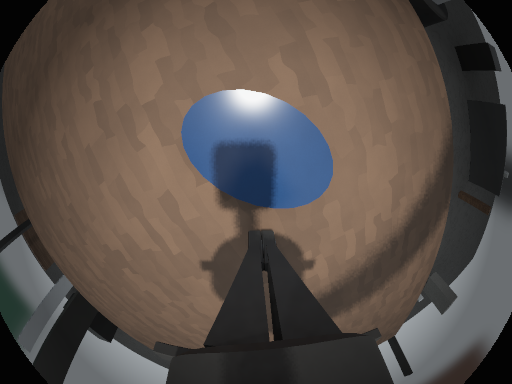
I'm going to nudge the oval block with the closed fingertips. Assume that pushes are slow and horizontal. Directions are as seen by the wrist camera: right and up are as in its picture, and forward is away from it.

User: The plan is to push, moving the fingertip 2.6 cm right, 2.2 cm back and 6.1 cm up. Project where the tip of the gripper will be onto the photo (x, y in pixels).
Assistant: (299, 153)

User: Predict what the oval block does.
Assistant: It slides, and turns counterclockwise by about 35° (seen from above).
